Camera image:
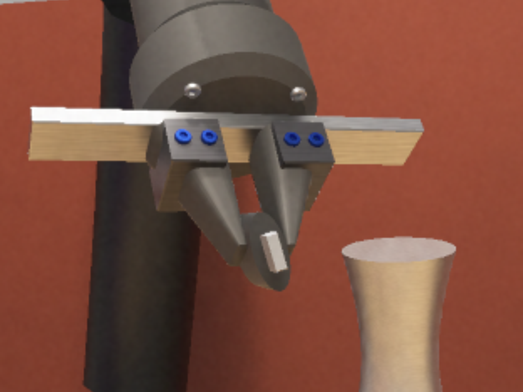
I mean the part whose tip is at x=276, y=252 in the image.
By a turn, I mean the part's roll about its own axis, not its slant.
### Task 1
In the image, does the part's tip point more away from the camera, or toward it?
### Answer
Toward
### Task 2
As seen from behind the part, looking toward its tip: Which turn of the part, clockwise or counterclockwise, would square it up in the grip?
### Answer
Counterclockwise
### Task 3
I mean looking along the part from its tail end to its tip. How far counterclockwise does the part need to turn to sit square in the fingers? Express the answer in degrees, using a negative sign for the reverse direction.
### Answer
16
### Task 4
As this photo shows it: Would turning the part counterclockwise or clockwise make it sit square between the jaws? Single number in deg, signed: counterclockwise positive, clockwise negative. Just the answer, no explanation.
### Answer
-16
